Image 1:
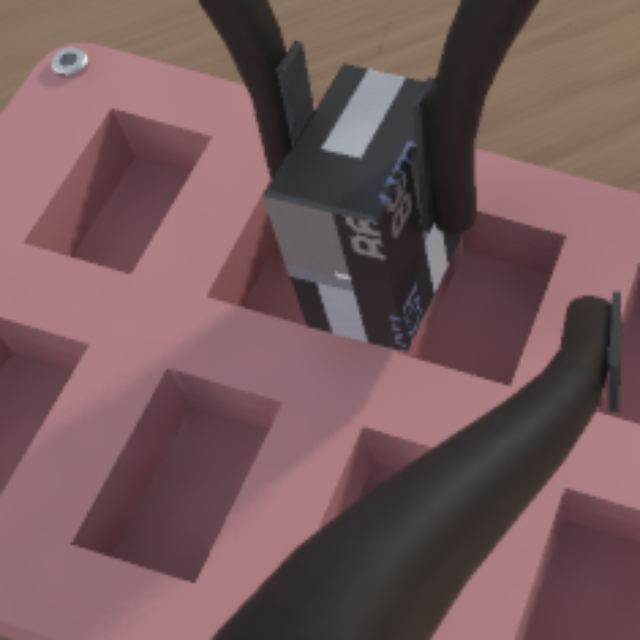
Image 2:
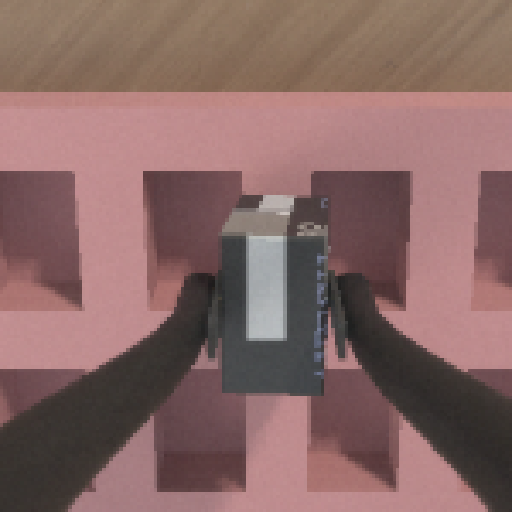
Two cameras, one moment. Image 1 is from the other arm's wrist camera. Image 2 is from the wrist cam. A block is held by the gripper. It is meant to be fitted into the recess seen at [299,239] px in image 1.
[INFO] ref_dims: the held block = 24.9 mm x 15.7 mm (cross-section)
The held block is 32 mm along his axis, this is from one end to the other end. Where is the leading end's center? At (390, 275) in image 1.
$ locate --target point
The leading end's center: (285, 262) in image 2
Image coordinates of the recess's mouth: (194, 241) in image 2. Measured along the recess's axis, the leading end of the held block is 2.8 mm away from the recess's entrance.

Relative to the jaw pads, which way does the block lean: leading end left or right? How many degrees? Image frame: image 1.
4.1° right
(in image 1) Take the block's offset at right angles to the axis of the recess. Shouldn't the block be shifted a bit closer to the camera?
No
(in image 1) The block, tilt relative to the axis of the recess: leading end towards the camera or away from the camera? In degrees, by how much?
6.8° towards
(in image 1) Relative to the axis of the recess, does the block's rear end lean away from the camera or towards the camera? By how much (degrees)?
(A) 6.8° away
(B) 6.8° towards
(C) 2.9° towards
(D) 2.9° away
A
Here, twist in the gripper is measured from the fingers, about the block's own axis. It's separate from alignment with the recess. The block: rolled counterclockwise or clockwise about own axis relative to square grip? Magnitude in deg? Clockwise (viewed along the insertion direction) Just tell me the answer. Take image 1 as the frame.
0.2° clockwise
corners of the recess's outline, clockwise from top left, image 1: (282, 156), (387, 185), (317, 329), (206, 296)
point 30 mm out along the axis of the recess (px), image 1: (263, 126)
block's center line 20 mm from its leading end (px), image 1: (371, 191)
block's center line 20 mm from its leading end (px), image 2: (277, 294)
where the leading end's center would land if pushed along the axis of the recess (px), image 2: (284, 256)
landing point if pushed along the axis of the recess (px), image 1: (392, 283)
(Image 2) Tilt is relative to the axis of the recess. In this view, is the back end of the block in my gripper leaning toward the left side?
Yes
